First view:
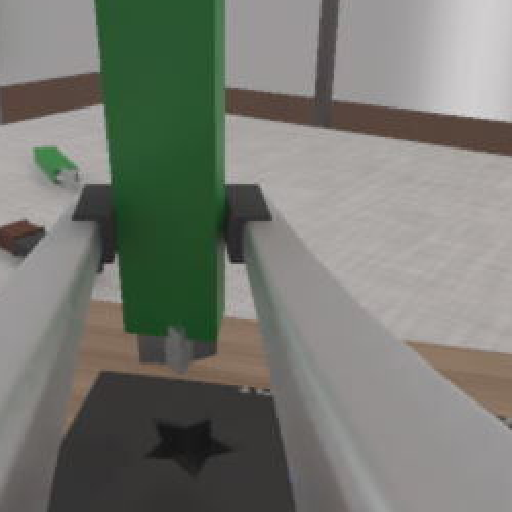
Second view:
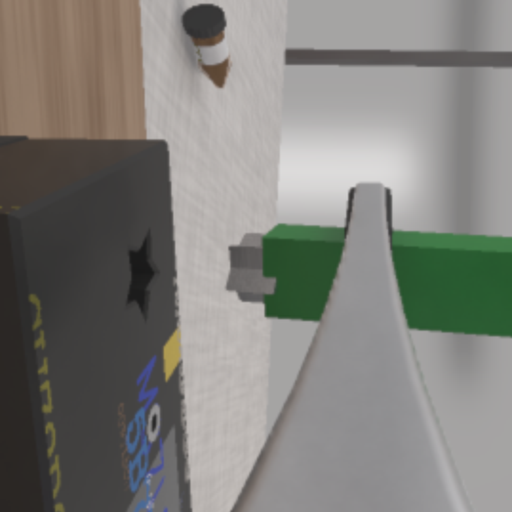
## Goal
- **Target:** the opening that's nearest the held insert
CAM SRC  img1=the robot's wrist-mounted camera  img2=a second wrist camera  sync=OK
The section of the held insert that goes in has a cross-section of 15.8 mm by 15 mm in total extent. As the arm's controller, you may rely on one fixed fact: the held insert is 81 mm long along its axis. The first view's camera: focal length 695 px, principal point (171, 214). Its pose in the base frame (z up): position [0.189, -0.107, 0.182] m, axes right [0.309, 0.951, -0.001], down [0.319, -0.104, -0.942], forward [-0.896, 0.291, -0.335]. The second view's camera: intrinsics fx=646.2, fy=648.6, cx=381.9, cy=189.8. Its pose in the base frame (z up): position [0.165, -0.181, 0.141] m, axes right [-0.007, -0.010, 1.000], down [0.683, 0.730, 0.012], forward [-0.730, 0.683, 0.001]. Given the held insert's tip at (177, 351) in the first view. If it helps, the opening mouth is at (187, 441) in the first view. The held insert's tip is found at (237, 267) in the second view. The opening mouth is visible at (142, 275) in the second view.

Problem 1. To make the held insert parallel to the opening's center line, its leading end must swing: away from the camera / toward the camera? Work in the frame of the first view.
toward
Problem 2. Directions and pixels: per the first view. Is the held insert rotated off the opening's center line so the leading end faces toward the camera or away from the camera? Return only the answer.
away
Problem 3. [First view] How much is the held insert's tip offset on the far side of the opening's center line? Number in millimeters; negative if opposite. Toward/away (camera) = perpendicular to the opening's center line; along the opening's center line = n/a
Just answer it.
0.4
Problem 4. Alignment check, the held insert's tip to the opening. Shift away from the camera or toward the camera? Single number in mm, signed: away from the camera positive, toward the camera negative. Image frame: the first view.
-0.4
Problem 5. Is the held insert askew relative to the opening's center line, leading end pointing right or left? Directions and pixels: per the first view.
right
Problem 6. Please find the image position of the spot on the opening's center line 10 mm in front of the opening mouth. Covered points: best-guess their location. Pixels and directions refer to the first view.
(188, 402)
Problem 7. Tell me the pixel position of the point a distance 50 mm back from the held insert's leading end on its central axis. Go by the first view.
(167, 122)
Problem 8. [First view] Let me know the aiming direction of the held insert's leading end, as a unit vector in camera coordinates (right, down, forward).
[0.04, 0.88, 0.48]
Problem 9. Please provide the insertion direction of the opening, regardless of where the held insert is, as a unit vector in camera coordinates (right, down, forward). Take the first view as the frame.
[0.00, 0.94, 0.34]
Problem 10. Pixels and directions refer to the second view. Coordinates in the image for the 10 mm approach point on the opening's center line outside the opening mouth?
(186, 276)
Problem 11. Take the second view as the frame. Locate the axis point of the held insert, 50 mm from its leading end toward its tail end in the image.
(458, 282)
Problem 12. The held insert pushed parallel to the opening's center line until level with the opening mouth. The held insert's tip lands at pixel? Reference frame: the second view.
(141, 265)
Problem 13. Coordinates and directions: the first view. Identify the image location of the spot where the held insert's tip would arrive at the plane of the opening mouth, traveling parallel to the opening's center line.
(177, 440)
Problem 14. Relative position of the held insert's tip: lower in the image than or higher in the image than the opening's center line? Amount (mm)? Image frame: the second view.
higher, 2.2 mm
